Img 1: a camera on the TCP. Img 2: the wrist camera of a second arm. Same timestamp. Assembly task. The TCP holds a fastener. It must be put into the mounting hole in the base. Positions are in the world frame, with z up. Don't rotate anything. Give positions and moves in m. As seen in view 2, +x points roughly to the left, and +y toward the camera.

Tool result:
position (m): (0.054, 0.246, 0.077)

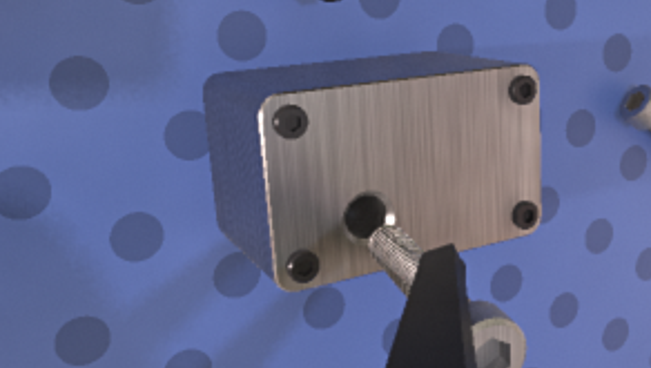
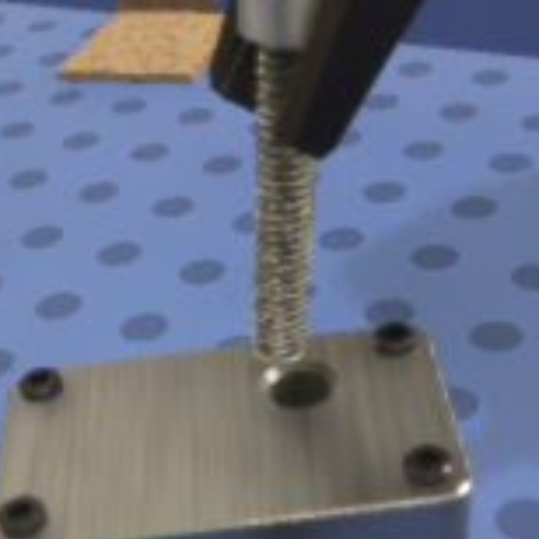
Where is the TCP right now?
(0.054, 0.246, 0.077)
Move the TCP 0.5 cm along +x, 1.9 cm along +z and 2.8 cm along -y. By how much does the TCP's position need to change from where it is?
(0.005, -0.028, 0.019)
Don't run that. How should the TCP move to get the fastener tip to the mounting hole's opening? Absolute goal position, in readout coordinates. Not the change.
(0.052, 0.251, 0.074)
